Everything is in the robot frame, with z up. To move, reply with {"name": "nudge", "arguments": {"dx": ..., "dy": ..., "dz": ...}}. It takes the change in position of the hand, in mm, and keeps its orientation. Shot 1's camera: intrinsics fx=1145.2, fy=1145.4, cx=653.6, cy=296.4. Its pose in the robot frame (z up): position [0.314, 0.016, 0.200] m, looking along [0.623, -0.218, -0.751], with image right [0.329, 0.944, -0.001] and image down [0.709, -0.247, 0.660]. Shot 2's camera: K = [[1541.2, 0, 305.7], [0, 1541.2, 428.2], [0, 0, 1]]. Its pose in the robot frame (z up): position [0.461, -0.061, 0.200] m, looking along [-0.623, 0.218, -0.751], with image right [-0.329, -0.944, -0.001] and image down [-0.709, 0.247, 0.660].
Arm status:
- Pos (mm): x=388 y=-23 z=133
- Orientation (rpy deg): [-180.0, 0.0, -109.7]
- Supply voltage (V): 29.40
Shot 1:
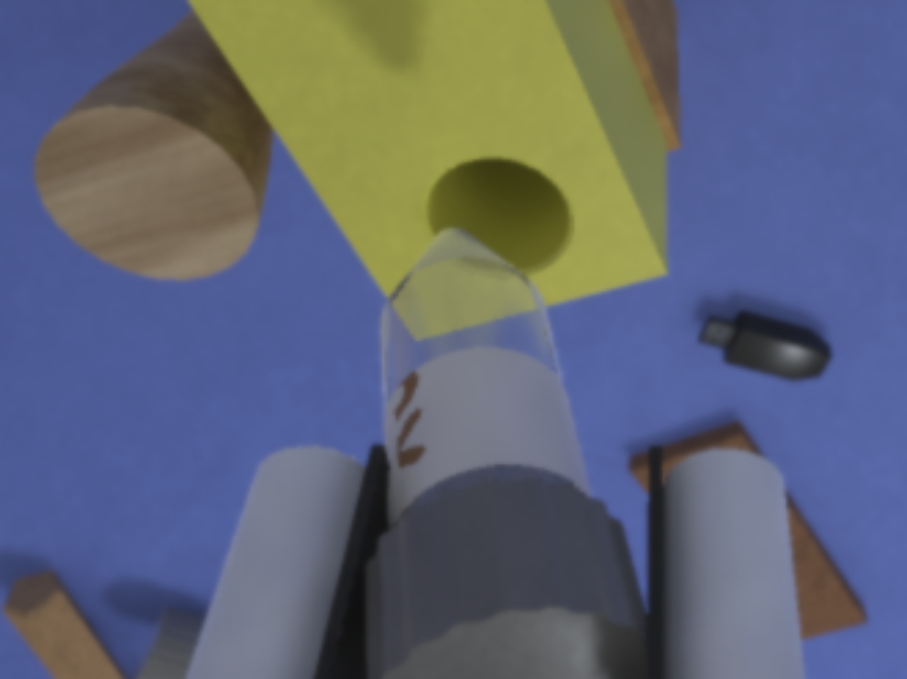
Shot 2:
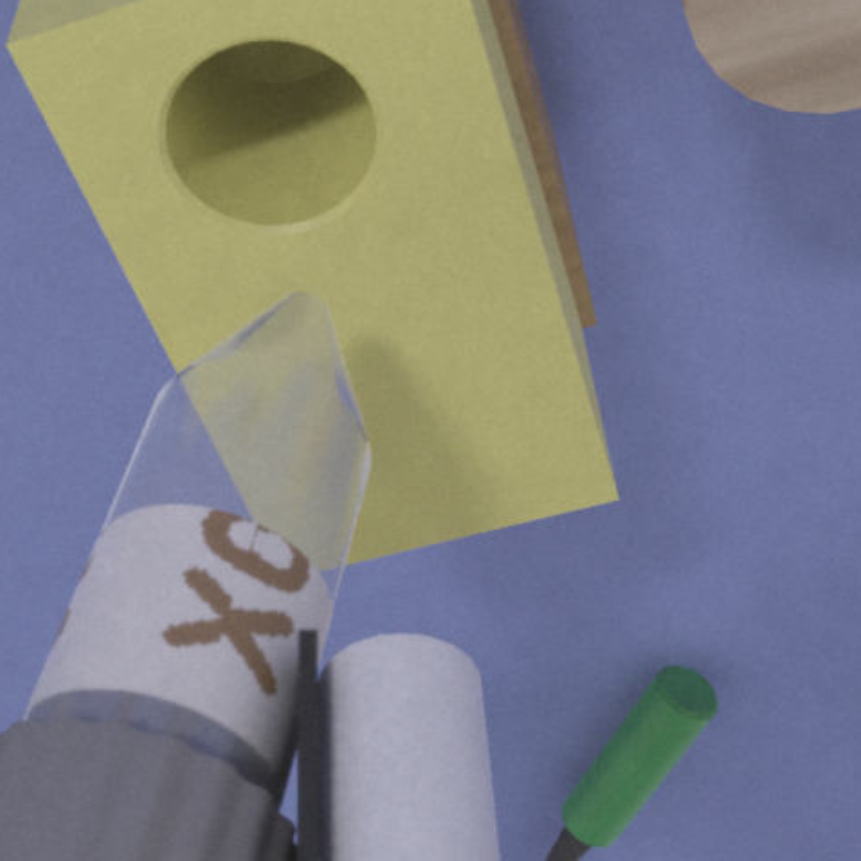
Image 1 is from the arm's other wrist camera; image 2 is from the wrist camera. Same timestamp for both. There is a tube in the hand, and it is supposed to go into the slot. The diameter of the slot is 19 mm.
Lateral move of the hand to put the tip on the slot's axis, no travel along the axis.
{"name": "nudge", "arguments": {"dx": 8, "dy": 0, "dz": 0}}

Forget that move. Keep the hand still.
{"name": "nudge", "arguments": {"dx": 0, "dy": 0, "dz": 0}}
